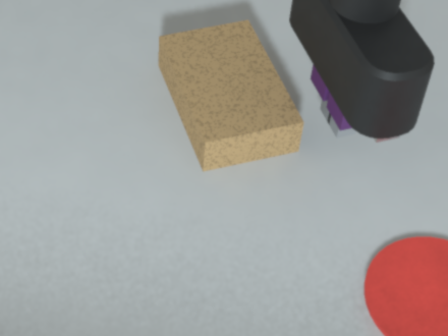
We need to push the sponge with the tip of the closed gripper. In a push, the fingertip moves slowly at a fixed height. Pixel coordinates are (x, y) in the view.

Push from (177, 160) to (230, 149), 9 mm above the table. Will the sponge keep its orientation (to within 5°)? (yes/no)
no
